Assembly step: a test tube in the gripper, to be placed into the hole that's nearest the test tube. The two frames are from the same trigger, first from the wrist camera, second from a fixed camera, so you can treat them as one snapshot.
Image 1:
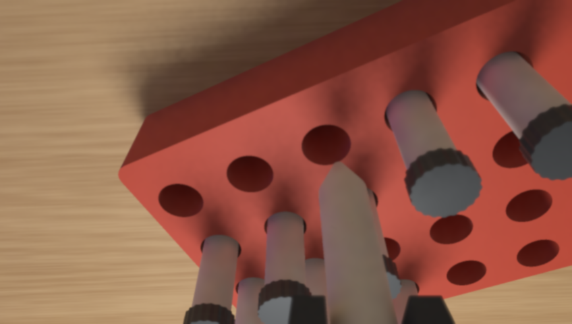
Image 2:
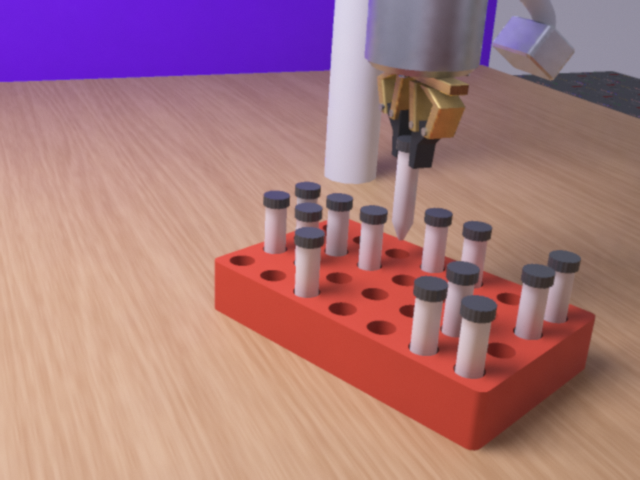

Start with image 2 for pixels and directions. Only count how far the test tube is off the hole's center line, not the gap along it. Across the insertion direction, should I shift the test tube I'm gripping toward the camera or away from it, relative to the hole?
I should shift it away from the camera.
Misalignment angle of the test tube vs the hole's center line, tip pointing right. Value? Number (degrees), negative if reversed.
0
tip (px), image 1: (338, 166)
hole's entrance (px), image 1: (326, 145)
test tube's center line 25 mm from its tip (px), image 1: (348, 227)
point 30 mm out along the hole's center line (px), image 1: (334, 211)
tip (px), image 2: (400, 239)
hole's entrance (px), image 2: (397, 253)
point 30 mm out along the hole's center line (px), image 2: (401, 208)
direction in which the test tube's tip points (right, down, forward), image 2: [-0.05, 0.92, 0.40]
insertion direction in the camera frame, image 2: [-0.05, 0.92, 0.40]
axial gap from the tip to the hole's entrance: 10.7 mm
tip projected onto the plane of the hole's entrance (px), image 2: (399, 255)
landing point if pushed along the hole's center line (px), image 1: (335, 145)
